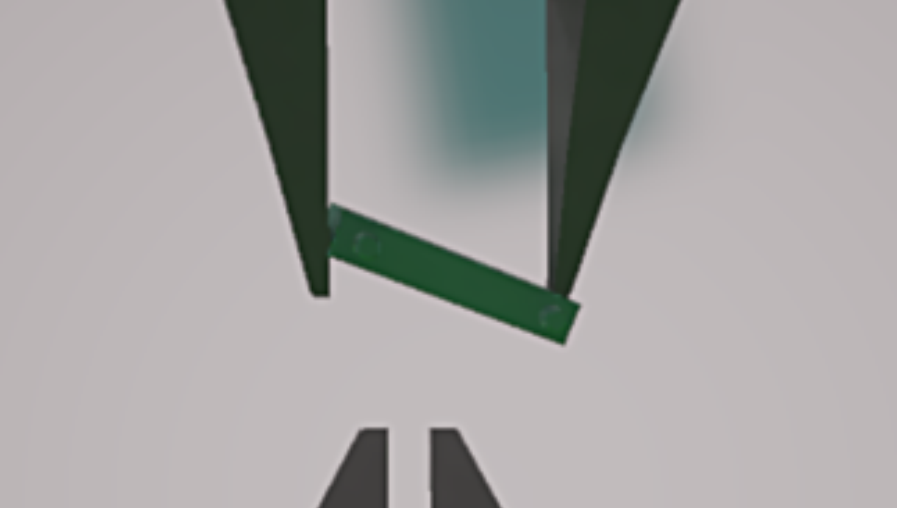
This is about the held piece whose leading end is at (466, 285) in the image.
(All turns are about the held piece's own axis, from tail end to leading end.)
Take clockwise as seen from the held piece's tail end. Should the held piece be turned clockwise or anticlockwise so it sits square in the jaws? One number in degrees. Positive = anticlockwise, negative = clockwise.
-21
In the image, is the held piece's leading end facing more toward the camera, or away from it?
Toward
